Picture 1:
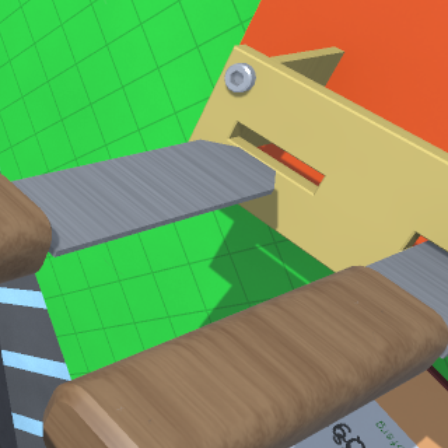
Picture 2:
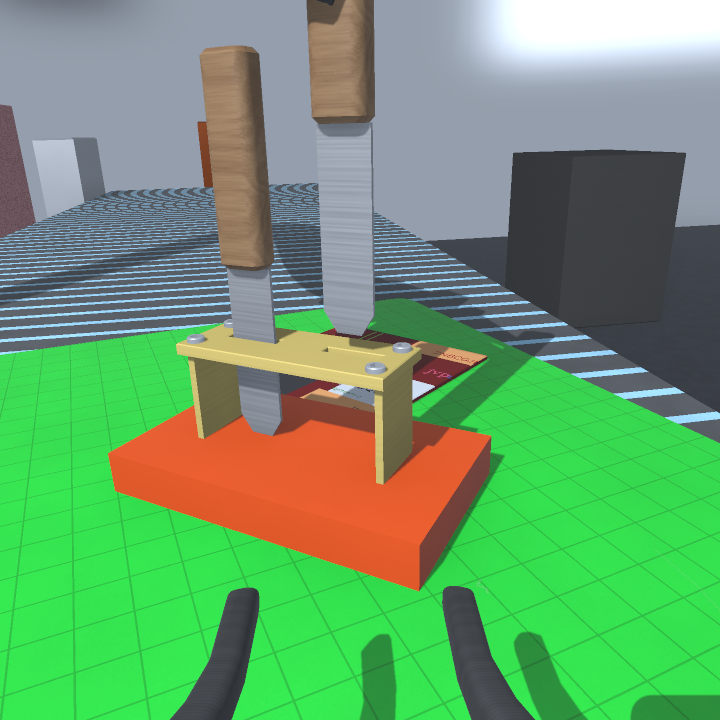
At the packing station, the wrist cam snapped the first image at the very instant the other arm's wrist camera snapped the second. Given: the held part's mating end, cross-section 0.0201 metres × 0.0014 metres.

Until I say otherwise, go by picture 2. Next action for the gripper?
It's lined up and straight, so push it straight in.
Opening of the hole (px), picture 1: [273, 156]
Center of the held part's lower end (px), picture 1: [256, 160]
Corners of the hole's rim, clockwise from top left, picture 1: [236, 122], [323, 176], [312, 193], [227, 139]
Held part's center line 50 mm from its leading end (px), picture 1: [101, 199]
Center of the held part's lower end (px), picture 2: [349, 333]
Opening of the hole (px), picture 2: [352, 352]
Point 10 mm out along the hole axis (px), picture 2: [351, 327]
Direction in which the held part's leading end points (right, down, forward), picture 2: [0.02, 0.93, 0.35]
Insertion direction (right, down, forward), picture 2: [0.02, 0.94, 0.35]
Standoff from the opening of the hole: 7.5 mm
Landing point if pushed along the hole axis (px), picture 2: [350, 353]
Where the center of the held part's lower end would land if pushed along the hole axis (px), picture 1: [276, 154]
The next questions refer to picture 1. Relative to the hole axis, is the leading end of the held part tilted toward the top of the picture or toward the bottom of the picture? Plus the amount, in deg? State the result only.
0°
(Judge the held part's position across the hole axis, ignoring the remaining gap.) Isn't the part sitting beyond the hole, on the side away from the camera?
No
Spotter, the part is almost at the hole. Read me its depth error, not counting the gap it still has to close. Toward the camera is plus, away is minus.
+0.8 mm
